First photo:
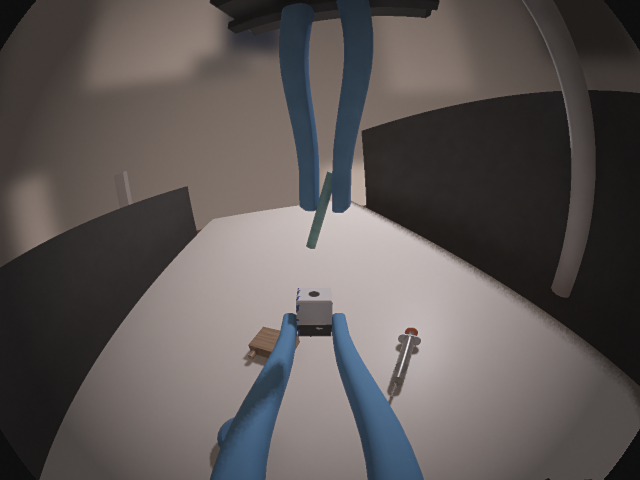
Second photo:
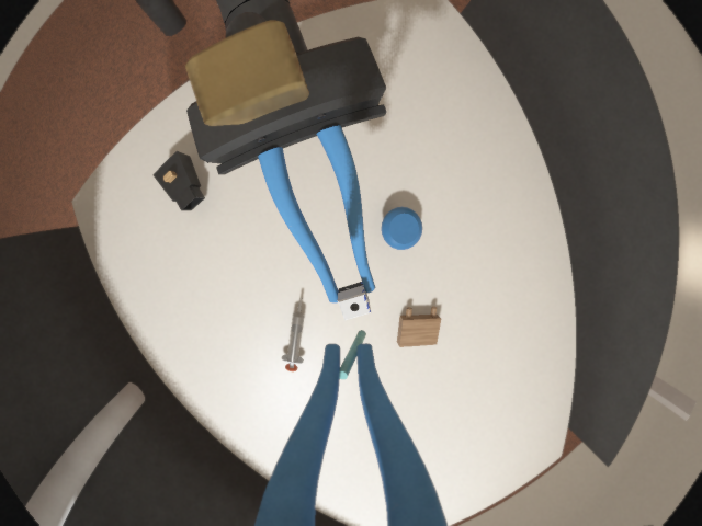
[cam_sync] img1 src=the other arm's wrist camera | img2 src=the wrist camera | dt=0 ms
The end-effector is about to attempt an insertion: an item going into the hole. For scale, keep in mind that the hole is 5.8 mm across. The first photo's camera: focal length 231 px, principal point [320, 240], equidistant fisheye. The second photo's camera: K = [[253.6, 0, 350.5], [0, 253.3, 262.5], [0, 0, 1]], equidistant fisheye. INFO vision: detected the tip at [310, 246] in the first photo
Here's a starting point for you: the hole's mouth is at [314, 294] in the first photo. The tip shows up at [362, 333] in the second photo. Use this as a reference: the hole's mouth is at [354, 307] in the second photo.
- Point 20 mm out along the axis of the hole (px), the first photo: [313, 256]
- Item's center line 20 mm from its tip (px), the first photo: [321, 208]
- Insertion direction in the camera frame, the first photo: [-0.01, 0.96, 0.29]
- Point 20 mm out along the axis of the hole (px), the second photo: [355, 322]
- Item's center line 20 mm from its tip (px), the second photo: [352, 354]
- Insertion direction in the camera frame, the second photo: [-0.01, -0.26, 0.97]
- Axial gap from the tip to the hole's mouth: 22.7 mm
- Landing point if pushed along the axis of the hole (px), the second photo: [360, 315]
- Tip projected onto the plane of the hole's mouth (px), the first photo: [311, 288]

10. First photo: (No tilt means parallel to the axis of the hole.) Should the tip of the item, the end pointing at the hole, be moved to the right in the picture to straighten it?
Yes

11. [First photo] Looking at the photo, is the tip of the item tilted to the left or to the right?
To the left.

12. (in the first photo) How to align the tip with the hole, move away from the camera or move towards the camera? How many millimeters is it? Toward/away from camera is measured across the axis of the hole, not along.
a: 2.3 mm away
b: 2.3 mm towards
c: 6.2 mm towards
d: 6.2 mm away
c

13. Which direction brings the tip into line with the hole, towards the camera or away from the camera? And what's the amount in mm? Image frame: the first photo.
6.2 mm towards

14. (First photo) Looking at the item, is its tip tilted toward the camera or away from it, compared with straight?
away

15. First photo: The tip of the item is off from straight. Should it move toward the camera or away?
toward

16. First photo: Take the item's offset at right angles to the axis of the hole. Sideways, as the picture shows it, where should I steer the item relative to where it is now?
Further right

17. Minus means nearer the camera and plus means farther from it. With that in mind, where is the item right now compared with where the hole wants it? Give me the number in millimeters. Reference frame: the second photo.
+5.7 mm

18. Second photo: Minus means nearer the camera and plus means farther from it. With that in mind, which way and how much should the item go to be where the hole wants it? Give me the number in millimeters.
-5.7 mm

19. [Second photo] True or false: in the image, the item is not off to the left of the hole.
True
